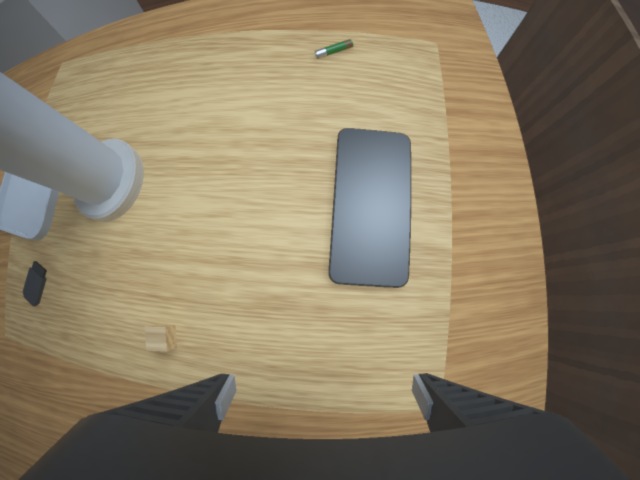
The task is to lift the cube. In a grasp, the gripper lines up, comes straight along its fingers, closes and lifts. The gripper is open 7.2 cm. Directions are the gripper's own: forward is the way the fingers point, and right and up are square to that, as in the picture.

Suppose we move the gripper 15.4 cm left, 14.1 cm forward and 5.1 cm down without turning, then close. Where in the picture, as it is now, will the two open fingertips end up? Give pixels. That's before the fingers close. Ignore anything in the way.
[126, 336] and [192, 343]

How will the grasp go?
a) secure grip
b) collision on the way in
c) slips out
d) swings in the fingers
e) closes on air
a
